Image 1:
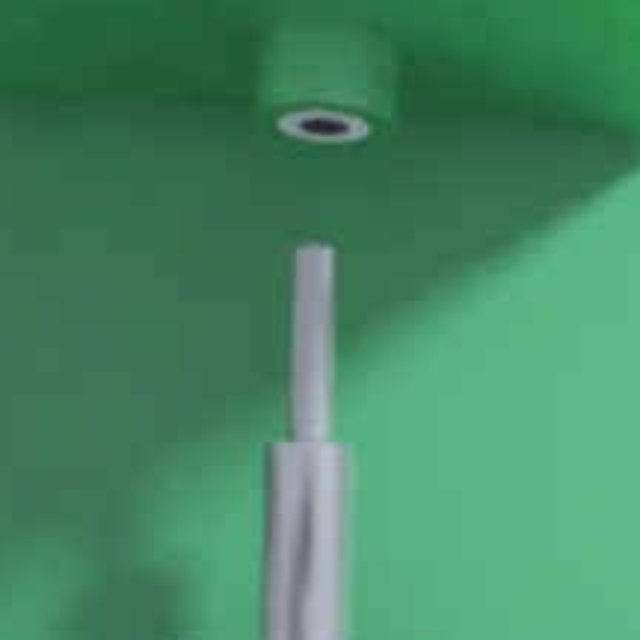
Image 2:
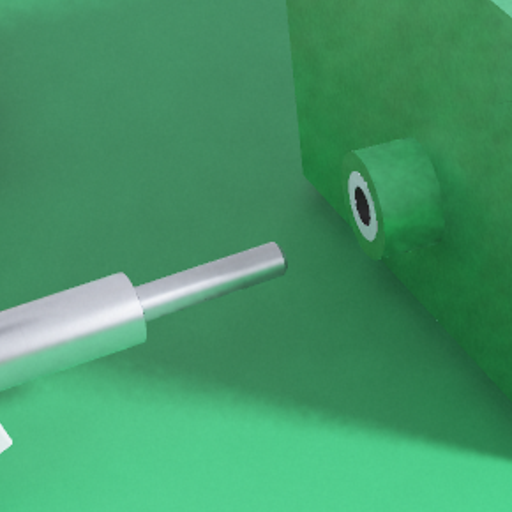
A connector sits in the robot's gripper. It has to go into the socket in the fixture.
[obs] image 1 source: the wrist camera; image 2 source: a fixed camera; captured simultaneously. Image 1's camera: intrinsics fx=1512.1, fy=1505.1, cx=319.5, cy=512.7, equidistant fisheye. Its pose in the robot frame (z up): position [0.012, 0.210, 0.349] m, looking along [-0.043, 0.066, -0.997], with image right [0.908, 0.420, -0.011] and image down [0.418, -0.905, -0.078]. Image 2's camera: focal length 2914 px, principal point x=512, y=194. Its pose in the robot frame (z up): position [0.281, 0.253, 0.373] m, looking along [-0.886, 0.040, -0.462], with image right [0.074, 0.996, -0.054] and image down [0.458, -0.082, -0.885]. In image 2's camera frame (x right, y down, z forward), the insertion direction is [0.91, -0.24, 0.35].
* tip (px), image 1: x=314, y=244
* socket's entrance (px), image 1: x=324, y=126
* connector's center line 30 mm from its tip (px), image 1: x=306, y=583
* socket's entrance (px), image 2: x=362, y=206
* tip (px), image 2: x=282, y=257
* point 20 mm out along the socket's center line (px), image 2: x=193, y=250
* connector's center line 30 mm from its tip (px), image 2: x=27, y=342
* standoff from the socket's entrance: 9.9 mm
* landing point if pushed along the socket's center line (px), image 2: x=364, y=235
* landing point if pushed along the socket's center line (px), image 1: x=322, y=140
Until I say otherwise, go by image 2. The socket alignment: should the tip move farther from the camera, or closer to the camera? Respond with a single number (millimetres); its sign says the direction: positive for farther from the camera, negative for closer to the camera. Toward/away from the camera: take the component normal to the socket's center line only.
-2.0
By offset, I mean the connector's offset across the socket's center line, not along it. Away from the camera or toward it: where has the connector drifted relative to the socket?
Away from it
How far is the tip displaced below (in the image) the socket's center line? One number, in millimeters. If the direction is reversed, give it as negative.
3.2
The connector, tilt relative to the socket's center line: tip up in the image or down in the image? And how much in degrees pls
up, 3.5°
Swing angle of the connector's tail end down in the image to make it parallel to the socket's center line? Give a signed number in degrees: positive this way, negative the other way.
-3.5
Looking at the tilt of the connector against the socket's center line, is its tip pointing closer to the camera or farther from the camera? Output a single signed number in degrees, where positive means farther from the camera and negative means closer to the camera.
1.2
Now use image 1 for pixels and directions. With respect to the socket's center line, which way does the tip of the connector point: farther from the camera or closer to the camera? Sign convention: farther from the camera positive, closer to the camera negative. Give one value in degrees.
-2.4
